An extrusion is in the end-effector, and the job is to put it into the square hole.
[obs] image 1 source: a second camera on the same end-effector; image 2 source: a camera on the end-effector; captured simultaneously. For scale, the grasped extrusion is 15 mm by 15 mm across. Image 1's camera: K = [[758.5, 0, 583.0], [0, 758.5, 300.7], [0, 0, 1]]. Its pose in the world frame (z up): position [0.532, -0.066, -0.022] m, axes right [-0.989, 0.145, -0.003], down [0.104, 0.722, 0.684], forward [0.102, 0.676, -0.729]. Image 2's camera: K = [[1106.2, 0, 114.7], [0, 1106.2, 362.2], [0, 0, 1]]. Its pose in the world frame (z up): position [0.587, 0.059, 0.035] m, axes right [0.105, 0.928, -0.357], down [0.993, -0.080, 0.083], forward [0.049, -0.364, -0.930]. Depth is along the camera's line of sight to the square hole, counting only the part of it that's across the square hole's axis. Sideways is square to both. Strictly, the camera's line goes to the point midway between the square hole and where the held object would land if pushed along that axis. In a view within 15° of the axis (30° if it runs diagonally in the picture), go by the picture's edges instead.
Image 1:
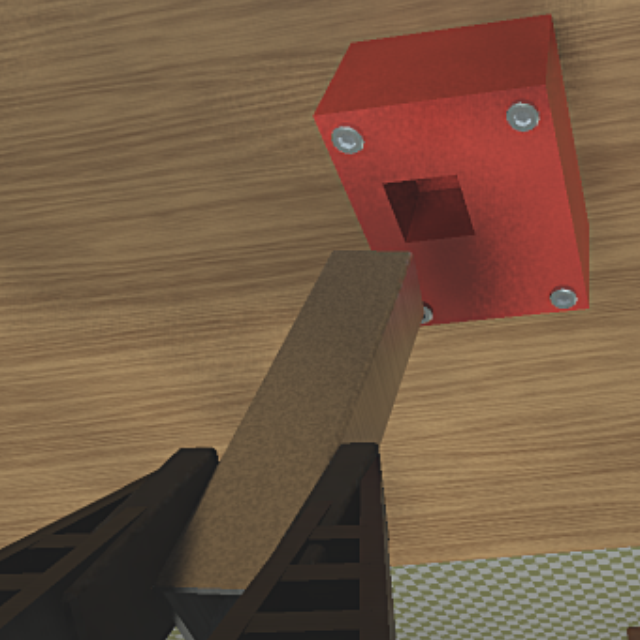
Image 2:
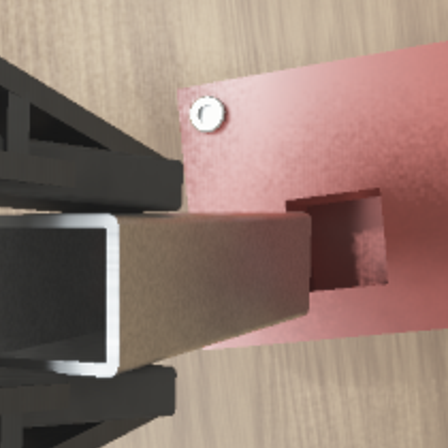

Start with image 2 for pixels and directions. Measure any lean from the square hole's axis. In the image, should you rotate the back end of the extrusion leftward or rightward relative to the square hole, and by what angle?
Rightward, 4°
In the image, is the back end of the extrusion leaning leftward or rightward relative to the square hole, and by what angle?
Leftward, 4°
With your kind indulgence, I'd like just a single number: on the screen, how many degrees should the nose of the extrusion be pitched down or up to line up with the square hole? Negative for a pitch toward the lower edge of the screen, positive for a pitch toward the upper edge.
-3°
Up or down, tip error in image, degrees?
Up 3°
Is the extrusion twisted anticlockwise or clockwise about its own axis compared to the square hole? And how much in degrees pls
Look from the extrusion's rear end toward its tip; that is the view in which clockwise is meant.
8° clockwise
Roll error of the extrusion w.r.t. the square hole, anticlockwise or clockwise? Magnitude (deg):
8° clockwise
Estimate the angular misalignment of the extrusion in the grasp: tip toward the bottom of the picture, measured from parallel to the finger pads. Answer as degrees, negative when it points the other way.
-4
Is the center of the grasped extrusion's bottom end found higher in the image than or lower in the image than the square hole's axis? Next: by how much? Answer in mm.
3.8 mm lower
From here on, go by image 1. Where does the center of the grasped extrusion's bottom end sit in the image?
(379, 284)
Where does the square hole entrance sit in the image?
(430, 210)
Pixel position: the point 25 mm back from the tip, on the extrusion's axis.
(338, 380)
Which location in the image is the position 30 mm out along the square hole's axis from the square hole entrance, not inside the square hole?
(406, 304)
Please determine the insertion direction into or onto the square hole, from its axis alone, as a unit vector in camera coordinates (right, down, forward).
[0.00, -0.68, 0.73]
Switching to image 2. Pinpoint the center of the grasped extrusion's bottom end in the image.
(260, 263)
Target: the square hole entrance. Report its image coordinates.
(335, 241)
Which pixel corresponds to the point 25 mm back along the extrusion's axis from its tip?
(199, 272)
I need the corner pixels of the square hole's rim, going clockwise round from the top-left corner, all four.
(284, 200), (379, 187), (388, 283), (293, 293)
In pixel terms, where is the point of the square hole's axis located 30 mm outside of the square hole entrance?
(300, 237)
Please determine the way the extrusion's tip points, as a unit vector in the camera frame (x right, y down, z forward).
[0.43, -0.12, 0.89]
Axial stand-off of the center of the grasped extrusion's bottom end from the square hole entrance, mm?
30.6 mm
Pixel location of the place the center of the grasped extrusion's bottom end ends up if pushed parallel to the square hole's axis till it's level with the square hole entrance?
(301, 263)
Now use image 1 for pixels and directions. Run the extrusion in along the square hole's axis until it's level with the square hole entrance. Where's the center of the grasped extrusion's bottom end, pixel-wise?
(407, 188)
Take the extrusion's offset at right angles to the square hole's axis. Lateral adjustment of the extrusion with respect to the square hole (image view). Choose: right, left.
Right
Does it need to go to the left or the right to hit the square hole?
right
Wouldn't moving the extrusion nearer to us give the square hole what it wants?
No
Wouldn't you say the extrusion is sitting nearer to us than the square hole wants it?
Yes
